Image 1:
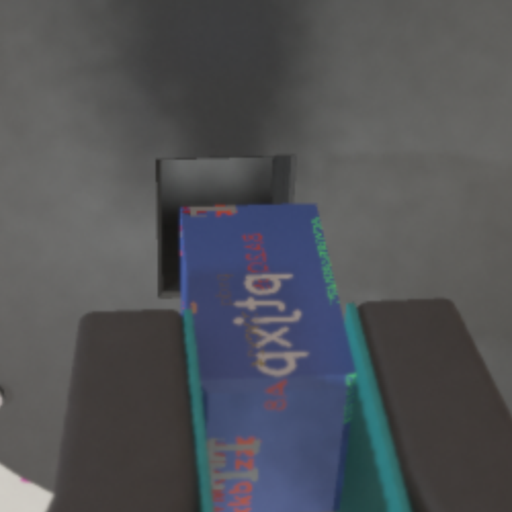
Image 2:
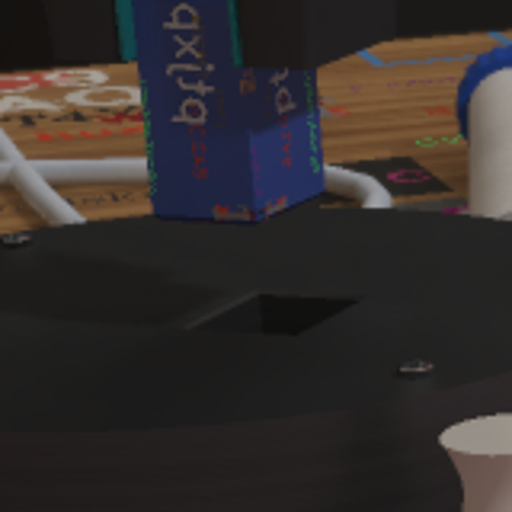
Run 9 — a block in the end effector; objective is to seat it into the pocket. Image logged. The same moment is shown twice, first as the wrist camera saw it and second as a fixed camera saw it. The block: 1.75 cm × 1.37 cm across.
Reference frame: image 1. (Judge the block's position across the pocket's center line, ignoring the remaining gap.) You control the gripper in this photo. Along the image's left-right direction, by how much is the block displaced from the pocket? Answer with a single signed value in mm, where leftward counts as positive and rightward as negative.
-2 mm

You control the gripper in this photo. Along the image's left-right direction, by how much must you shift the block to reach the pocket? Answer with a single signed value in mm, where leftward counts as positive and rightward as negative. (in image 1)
+2 mm

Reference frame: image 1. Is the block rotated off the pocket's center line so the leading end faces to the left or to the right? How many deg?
0 degrees

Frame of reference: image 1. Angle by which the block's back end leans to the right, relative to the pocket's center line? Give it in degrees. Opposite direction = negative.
0

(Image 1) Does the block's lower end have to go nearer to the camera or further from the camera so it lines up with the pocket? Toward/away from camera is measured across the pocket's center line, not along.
Further

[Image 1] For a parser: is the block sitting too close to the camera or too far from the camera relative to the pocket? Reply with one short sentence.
It is too close to the camera.

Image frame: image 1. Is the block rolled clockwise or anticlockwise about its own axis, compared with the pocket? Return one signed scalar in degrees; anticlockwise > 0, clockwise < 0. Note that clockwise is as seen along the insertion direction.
0

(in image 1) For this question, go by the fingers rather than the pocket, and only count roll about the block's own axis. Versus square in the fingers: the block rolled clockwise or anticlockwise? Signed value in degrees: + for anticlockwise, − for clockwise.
0
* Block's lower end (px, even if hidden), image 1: (244, 269)
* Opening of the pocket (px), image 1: (224, 229)
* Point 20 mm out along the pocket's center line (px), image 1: (241, 339)
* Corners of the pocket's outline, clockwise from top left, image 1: (160, 162), (292, 158), (283, 290), (162, 295)
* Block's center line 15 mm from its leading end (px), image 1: (259, 363)
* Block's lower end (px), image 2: (241, 209)
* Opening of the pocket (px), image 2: (276, 311)
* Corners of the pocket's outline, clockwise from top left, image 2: (184, 327), (258, 290), (364, 296), (294, 334)
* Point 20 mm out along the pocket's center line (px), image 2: (261, 154)
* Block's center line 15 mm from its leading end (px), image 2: (230, 87)
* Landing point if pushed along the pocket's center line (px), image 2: (252, 320)
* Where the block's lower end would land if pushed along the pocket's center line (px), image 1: (232, 196)

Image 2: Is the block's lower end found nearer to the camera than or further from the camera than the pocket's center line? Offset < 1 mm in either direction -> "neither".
Nearer

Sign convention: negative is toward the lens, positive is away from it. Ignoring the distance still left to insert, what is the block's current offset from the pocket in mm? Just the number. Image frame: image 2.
-4
